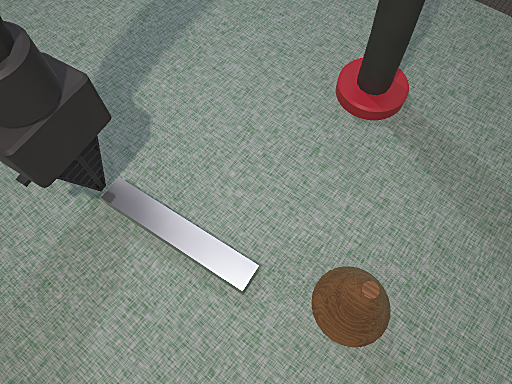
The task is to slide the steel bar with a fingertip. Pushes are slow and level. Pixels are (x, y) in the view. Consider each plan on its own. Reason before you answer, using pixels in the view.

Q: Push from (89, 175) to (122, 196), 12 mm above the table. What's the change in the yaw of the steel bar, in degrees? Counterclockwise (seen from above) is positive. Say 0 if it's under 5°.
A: Center of mass: (178, 233)
The line of the push goes through the center of mass.
That leaves almost no lever to turn it.
Answer: 0

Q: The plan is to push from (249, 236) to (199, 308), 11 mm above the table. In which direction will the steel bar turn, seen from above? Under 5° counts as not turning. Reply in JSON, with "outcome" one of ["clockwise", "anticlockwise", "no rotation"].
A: Center of mass: (178, 233)
Looking along the push, its line passes 66 mm left of the center of mass.
Pushing on the left turns it clockwise.
Answer: {"outcome": "clockwise"}
